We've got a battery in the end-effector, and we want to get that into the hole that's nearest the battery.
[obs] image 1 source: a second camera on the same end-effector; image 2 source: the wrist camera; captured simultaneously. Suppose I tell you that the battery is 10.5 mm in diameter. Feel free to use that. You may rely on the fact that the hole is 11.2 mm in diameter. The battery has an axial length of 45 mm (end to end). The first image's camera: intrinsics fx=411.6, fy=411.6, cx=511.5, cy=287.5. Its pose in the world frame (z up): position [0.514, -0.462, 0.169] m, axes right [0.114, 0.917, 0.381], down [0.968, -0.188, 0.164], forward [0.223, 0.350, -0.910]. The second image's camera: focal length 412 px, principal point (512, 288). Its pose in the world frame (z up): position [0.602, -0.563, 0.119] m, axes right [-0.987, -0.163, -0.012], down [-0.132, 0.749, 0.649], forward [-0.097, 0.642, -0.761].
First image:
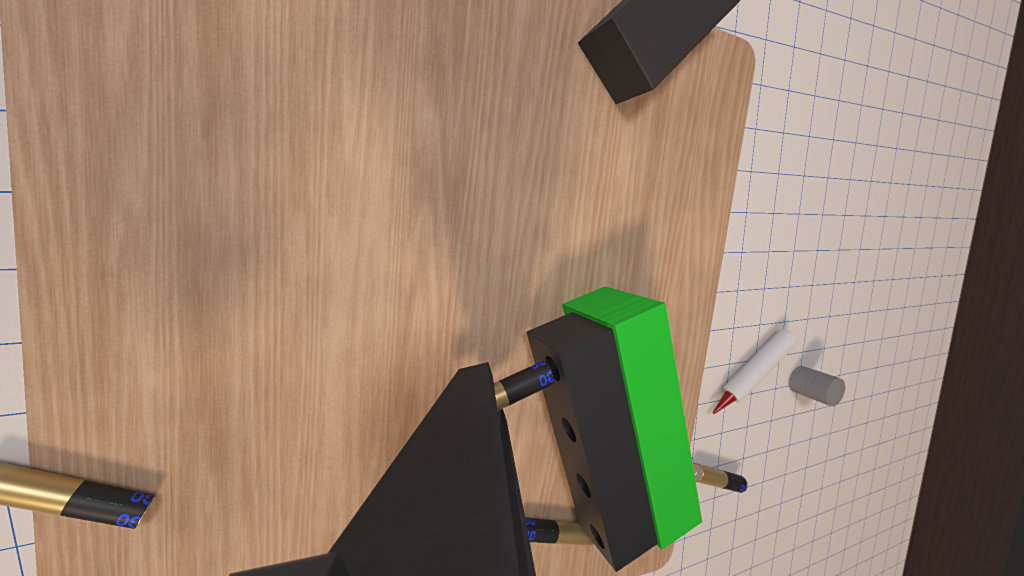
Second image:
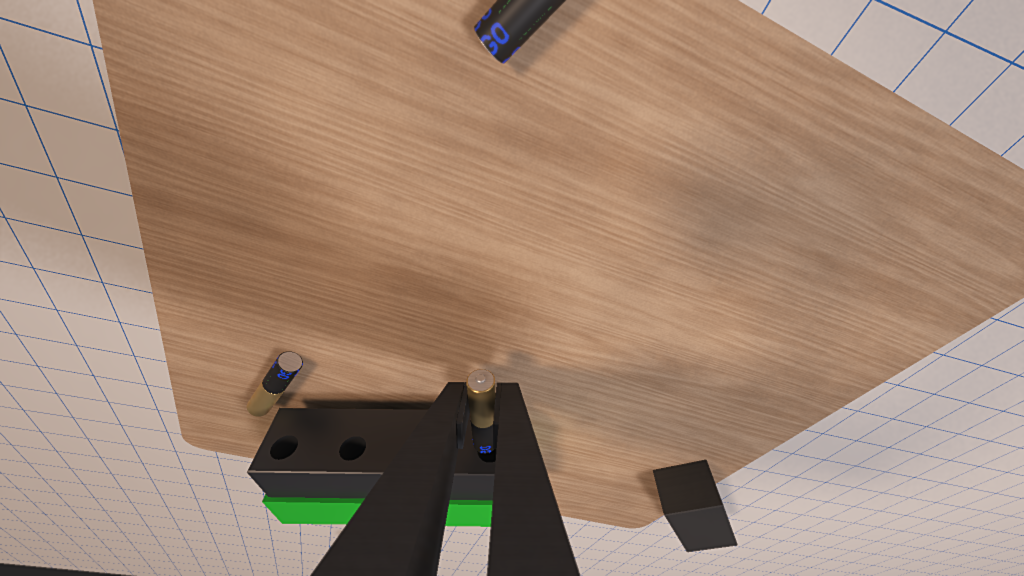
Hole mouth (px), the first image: (552, 368)
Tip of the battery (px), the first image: (547, 372)
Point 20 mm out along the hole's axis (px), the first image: (508, 389)
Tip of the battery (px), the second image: (485, 442)
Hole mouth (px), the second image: (490, 450)
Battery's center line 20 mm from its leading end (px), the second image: (483, 416)
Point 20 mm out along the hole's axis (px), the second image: (488, 424)
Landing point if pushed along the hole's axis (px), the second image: (485, 444)
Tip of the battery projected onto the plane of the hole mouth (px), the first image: (550, 371)
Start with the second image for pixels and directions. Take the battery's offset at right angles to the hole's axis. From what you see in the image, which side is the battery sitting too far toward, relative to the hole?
The left
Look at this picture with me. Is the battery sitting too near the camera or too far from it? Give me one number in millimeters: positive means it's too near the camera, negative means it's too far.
-2.9 mm
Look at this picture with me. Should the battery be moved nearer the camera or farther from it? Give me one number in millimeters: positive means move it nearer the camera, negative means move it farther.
+2.9 mm
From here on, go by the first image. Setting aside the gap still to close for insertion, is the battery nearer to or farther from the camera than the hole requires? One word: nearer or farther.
farther
